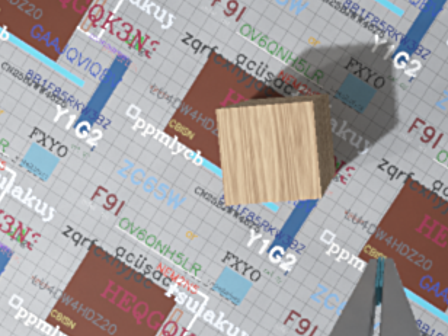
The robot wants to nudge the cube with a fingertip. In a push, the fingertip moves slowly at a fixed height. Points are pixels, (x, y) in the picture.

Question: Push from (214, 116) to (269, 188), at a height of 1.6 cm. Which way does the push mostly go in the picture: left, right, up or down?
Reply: down

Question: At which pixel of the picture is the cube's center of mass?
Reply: (281, 144)

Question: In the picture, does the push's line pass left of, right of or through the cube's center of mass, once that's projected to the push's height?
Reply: Left of it

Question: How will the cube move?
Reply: It slides, and turns counterclockwise by about 25° (seen from above).
